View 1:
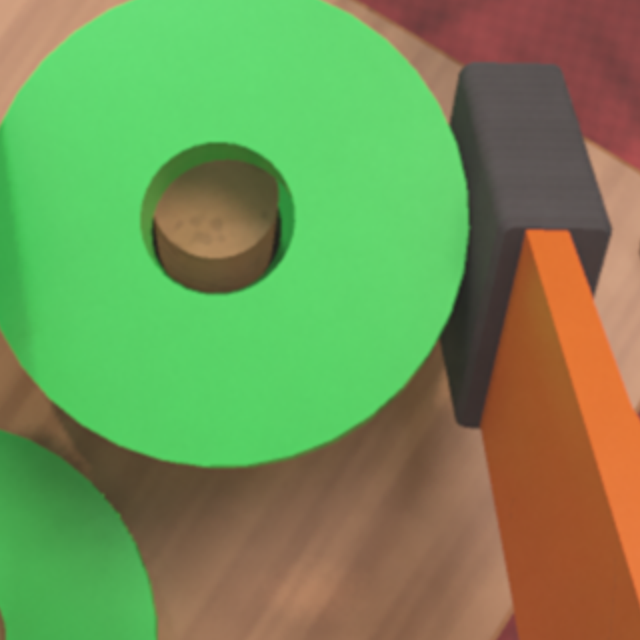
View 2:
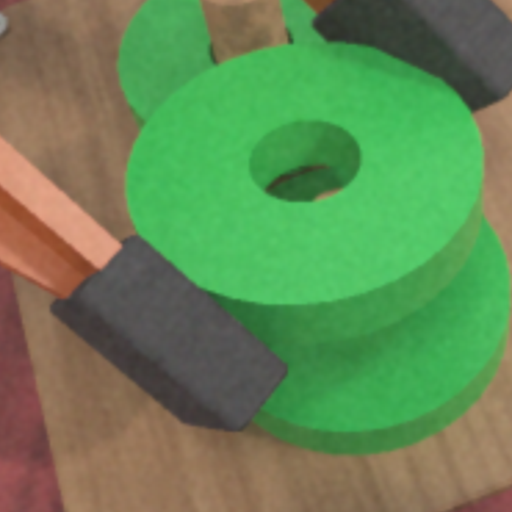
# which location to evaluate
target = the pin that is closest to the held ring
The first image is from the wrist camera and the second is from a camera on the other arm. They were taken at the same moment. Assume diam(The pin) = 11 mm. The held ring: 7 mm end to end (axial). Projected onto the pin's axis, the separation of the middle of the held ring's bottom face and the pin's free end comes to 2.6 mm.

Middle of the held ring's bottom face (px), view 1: [224, 232]
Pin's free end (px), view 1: [214, 195]
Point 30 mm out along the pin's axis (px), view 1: [213, 99]
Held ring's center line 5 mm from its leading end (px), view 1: [219, 222]
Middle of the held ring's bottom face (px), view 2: [312, 204]
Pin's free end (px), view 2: [344, 226]
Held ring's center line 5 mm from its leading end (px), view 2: [307, 174]
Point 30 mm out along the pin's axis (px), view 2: [314, 47]
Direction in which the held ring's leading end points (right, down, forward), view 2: [0.03, 0.64, 0.76]
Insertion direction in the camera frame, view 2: [0.04, 0.57, 0.82]
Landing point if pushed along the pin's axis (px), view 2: [314, 216]
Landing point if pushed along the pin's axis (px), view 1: [224, 238]
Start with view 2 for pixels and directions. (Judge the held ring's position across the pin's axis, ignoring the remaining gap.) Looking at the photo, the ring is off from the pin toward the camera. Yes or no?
No
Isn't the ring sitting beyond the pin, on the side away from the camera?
Yes
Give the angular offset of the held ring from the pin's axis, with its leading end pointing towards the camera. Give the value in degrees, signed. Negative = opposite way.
+5
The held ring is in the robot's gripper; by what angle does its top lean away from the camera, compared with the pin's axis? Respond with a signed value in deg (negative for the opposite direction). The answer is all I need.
+5
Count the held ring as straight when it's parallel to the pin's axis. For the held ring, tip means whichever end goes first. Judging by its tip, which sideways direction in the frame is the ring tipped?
Left
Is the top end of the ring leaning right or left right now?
Right
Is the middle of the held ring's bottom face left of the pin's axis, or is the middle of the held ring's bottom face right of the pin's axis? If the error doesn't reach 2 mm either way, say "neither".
Left
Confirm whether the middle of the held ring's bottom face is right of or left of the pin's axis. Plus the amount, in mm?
3 mm left
